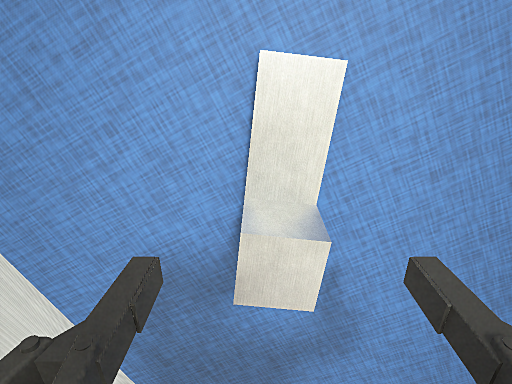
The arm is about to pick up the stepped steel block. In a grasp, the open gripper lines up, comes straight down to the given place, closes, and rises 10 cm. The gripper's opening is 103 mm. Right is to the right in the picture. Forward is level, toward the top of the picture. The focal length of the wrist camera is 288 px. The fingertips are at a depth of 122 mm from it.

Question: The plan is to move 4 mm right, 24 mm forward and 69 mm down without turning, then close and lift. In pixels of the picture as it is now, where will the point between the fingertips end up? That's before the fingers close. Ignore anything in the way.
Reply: [282, 164]

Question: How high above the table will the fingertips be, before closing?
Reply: 14 mm

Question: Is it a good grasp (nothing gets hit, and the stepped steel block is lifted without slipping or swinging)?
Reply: No

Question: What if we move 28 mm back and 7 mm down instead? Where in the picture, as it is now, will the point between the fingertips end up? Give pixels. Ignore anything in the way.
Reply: [279, 306]

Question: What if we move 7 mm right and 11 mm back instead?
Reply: [299, 289]

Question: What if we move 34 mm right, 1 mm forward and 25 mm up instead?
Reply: [389, 315]

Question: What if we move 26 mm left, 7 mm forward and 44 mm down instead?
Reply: [231, 206]

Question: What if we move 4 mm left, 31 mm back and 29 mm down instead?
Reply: [270, 280]

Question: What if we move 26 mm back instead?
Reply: [281, 315]

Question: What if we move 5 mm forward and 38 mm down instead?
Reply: [278, 216]

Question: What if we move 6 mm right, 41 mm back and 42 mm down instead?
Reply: [285, 278]
